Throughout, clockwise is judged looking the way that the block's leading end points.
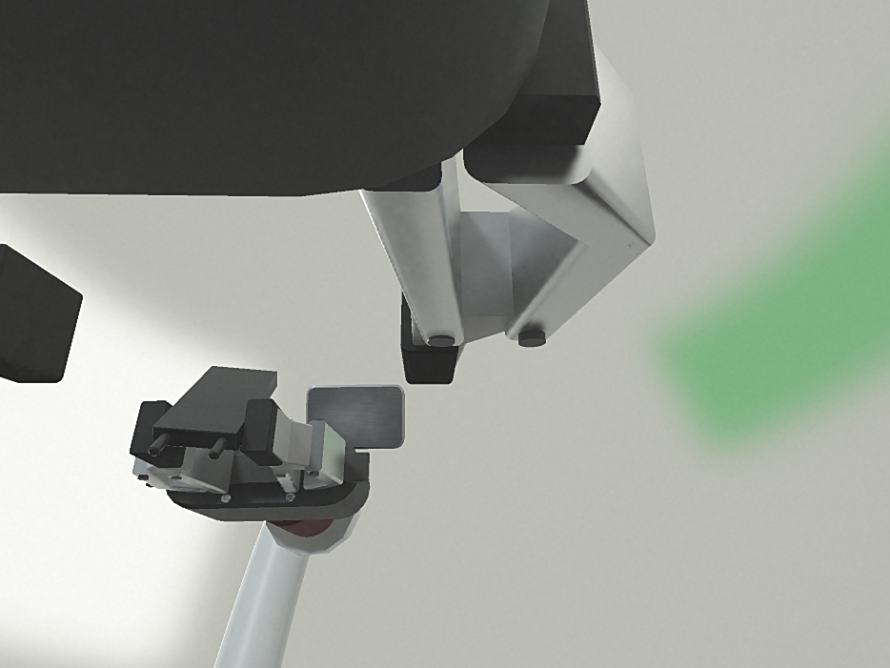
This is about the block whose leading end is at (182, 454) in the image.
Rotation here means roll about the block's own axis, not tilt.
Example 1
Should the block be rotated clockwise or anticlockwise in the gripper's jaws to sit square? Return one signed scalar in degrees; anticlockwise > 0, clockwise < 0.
-7
